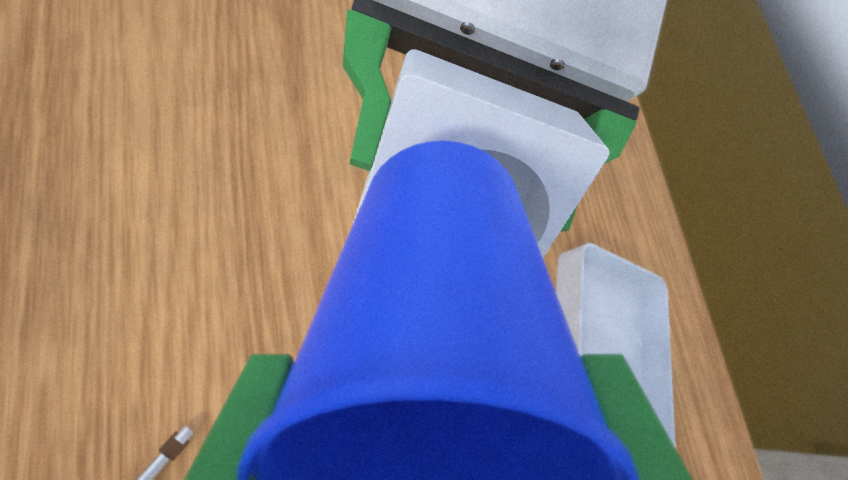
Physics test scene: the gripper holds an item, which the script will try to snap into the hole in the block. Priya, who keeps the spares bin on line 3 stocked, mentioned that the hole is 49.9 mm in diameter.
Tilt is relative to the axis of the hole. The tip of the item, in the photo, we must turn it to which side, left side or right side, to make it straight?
left
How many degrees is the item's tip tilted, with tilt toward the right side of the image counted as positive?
2°
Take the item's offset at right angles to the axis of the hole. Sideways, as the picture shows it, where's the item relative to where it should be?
Too far left
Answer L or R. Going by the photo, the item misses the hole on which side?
L
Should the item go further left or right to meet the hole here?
right
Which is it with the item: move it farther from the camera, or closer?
Move it farther from the camera, 17.2 mm.
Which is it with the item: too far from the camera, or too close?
Too close to the camera, 17.2 mm.
